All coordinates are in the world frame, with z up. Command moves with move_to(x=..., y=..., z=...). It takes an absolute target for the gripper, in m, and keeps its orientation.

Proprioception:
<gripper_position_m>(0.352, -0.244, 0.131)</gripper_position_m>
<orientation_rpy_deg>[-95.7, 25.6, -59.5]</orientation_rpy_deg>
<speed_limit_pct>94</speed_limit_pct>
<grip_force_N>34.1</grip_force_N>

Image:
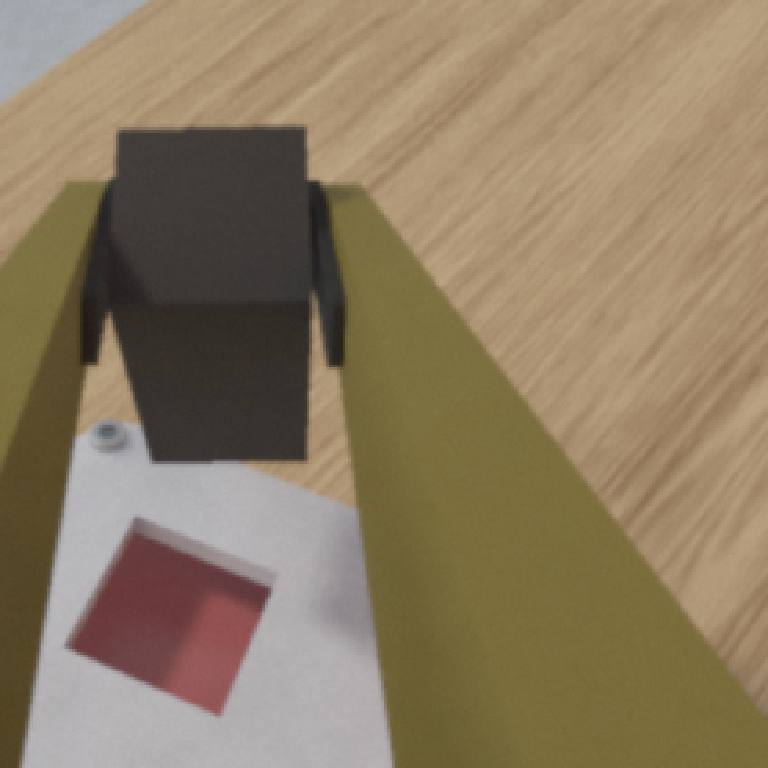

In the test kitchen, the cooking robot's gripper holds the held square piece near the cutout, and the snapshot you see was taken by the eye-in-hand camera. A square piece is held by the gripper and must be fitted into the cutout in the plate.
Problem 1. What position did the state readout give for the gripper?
(0.352, -0.244, 0.131)

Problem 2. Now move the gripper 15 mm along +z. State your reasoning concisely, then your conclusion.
Now at (0.352, -0.244, 0.131)
Move by (0.000, 0.000, 0.015)
x: 0.352 + 0.000 = 0.352
y: -0.244 + 0.000 = -0.244
z: 0.131 + 0.015 = 0.146
Final answer: move_to(x=0.352, y=-0.244, z=0.146)

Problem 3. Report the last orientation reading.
[-95.7, 25.6, -59.5]
